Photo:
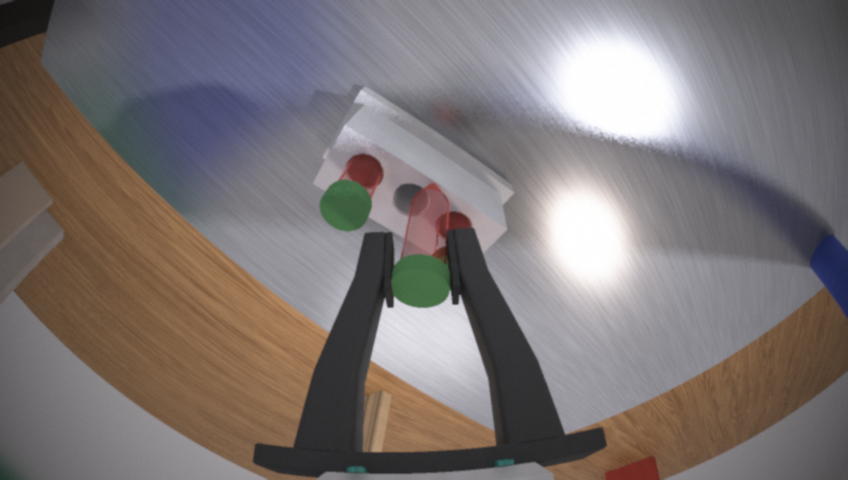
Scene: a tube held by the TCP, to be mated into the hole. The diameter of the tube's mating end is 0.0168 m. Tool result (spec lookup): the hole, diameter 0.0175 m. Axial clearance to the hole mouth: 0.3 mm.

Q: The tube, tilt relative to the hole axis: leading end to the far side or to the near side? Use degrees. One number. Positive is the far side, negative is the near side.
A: -5

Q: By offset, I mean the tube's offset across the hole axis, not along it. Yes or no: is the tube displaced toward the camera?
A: Yes

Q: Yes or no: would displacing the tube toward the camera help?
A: No

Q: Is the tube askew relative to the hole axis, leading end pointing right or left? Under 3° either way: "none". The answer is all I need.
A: none
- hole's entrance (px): (410, 200)
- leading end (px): (432, 186)
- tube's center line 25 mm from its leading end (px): (428, 218)
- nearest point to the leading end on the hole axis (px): (410, 200)
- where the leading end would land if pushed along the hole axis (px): (432, 186)
